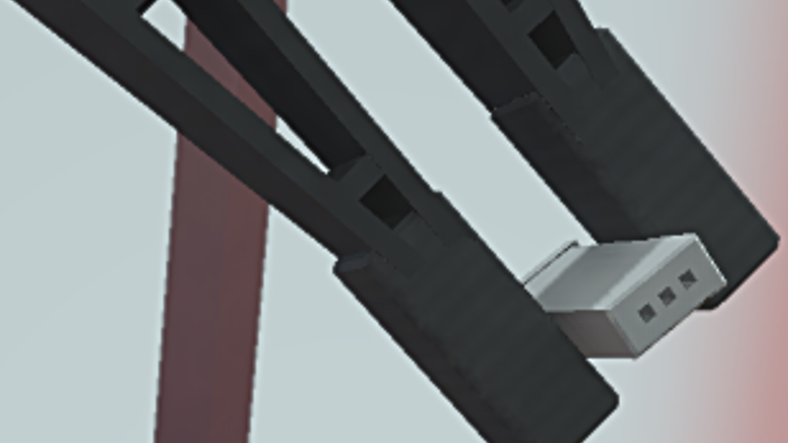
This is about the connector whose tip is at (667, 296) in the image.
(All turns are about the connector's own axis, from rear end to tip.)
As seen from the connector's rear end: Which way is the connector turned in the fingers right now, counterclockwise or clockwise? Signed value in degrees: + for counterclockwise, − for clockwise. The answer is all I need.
6
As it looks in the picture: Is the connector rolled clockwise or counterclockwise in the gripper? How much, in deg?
6 degrees clockwise
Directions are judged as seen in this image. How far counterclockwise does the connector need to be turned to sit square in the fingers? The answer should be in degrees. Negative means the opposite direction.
6
